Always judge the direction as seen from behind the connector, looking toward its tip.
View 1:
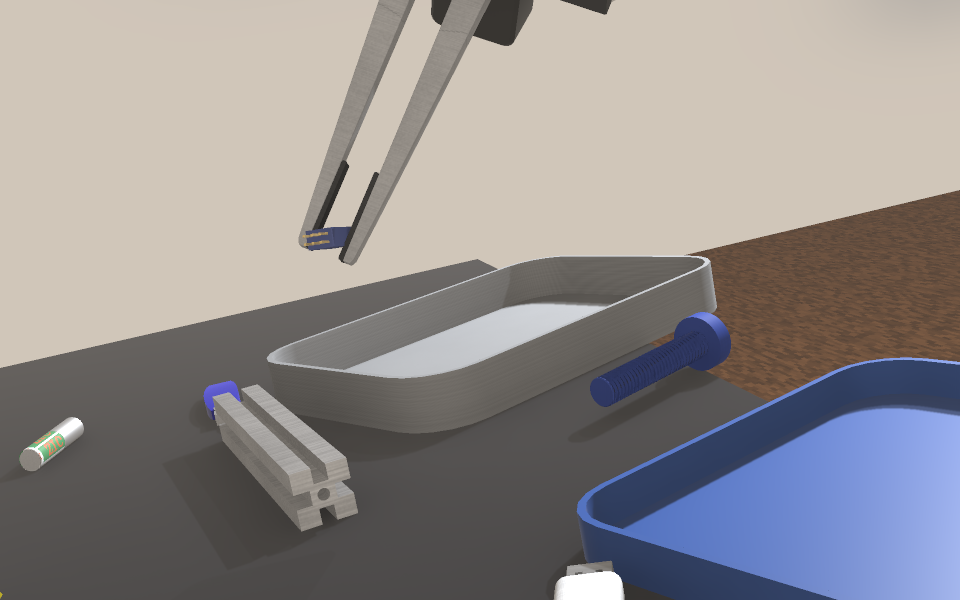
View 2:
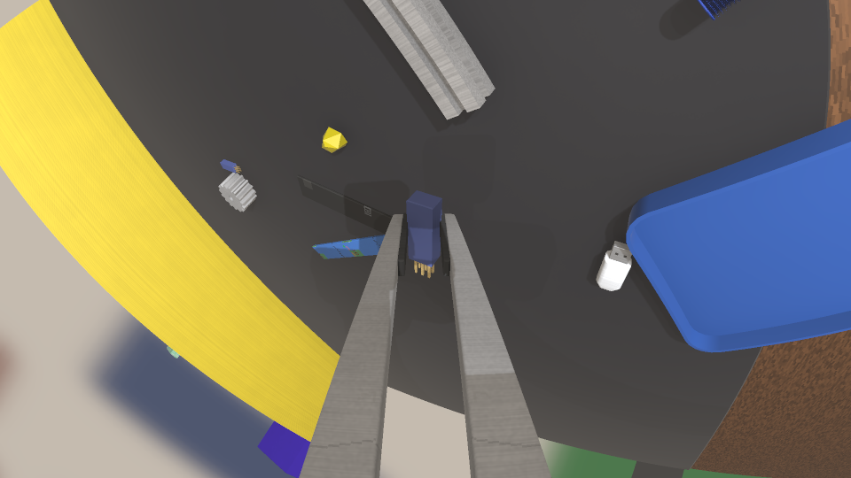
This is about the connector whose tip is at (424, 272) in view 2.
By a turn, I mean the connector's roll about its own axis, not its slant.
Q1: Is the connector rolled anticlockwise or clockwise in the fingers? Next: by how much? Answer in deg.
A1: 28° clockwise
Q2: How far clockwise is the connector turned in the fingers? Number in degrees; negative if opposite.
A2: 28
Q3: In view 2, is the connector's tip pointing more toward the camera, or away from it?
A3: away
